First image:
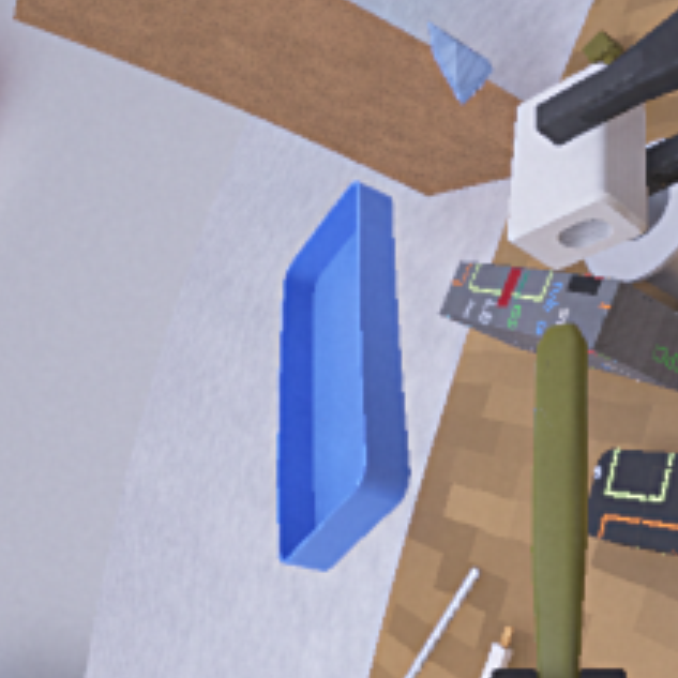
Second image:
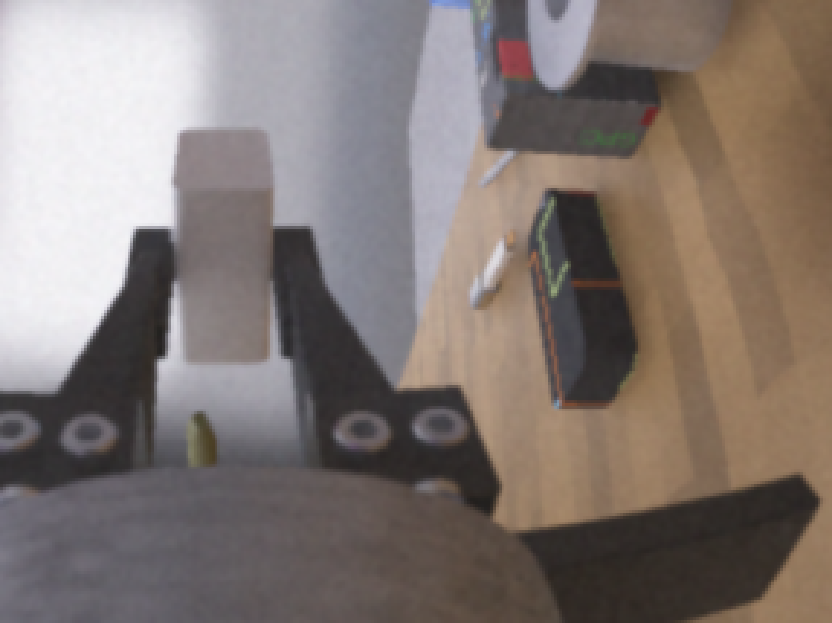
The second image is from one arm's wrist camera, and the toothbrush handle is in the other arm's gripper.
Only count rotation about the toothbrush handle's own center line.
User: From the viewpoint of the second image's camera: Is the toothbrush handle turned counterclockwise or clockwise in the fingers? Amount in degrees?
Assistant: clockwise, 24 degrees
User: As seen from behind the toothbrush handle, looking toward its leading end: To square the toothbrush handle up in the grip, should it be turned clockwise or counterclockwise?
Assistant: clockwise
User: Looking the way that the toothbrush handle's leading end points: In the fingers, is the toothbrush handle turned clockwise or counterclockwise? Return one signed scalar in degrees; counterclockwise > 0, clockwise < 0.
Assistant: 24
